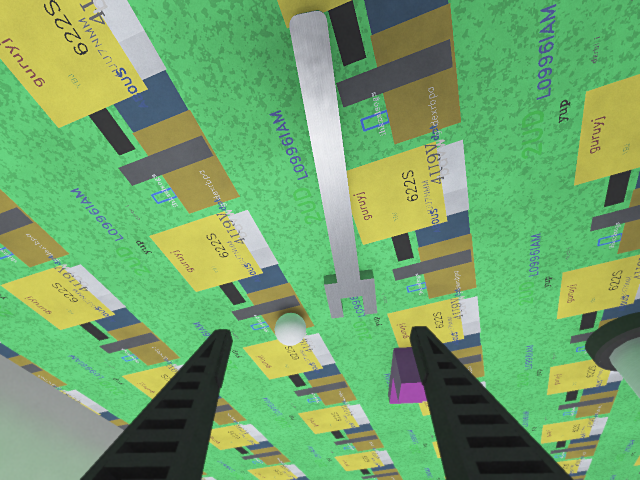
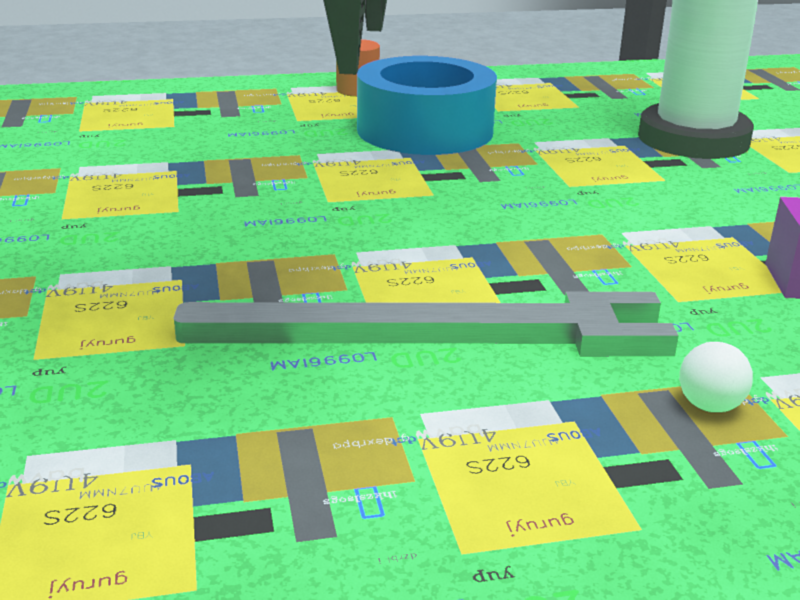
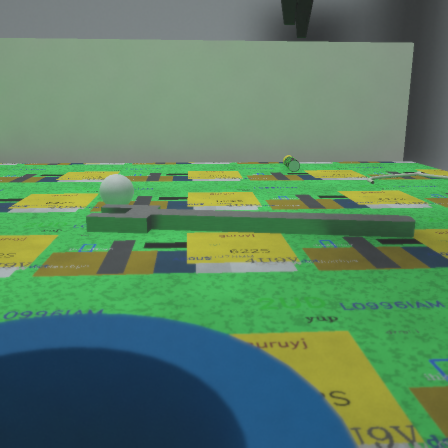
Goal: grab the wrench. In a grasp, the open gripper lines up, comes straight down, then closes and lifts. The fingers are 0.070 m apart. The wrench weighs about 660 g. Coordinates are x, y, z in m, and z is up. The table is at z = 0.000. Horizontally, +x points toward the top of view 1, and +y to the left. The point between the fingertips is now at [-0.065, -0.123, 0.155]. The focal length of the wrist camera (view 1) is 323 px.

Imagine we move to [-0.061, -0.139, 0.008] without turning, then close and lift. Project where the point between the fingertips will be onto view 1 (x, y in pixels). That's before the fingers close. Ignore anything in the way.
[340, 166]

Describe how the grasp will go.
It swings in the fingers, since they grip too far from its center of mass.

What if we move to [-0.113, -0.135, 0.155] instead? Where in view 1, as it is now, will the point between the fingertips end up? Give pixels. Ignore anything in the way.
[346, 395]

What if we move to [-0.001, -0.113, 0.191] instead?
[269, 278]

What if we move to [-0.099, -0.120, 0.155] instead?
[315, 379]

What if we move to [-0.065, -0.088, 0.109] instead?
[251, 257]
